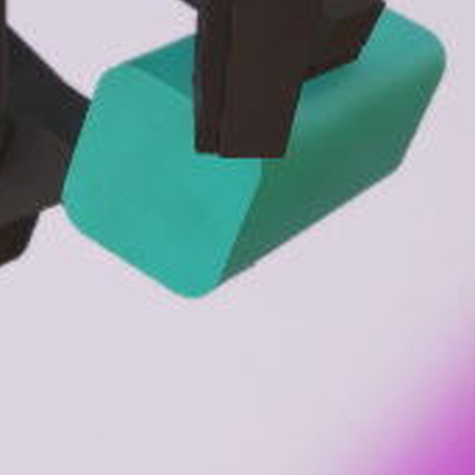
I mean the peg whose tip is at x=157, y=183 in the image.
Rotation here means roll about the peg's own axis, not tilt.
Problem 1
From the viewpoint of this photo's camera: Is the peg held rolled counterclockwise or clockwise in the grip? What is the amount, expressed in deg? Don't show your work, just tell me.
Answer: Counterclockwise, 3 degrees
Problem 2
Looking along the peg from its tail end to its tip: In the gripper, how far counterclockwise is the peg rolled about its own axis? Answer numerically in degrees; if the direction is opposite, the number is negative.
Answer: -3
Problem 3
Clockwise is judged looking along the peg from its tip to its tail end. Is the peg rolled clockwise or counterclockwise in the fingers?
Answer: Counterclockwise
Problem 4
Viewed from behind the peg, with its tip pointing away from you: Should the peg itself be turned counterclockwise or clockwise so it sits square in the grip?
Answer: Counterclockwise
